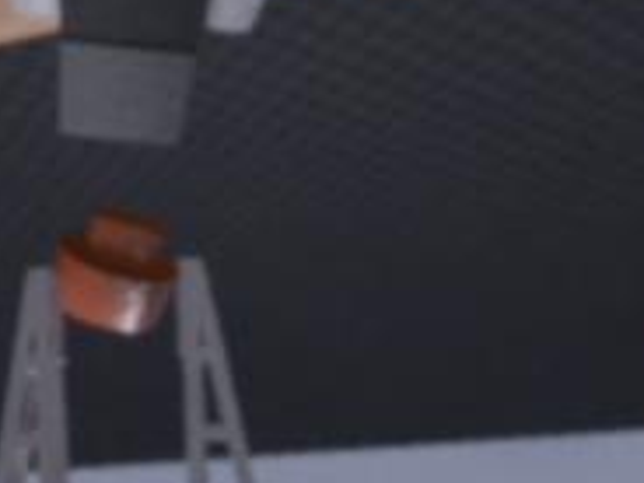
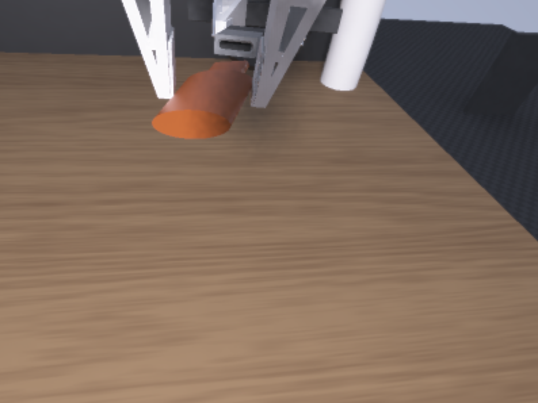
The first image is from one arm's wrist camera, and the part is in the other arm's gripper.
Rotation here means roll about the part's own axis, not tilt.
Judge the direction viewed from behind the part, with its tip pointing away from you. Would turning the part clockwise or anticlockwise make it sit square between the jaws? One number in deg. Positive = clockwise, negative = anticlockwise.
14.2

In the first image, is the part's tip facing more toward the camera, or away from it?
toward
